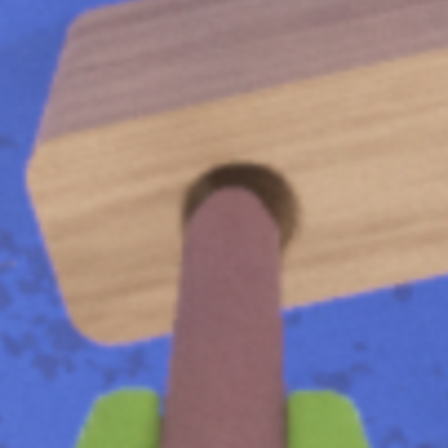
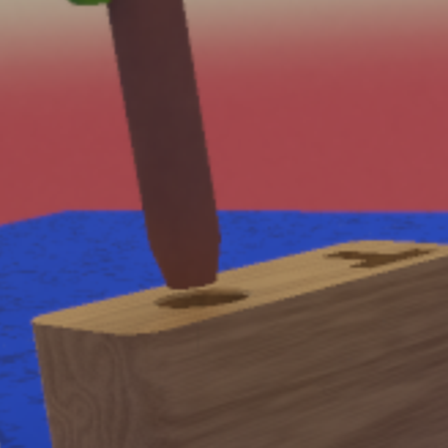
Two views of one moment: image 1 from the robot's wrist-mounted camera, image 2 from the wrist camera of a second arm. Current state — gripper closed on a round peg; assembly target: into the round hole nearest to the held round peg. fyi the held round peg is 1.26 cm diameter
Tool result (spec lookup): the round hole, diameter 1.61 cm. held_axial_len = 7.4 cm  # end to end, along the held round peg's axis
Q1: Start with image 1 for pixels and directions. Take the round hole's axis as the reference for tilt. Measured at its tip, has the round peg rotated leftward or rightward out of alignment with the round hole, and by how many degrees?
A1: Rightward, 2°
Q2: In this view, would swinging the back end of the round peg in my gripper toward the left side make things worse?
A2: Yes
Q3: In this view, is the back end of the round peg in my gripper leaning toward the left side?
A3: Yes
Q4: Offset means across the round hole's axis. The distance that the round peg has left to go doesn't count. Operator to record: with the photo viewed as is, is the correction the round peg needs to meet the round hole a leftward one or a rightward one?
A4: Rightward
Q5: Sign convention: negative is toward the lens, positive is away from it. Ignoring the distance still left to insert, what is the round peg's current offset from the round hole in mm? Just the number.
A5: -1.4
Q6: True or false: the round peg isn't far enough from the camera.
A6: True
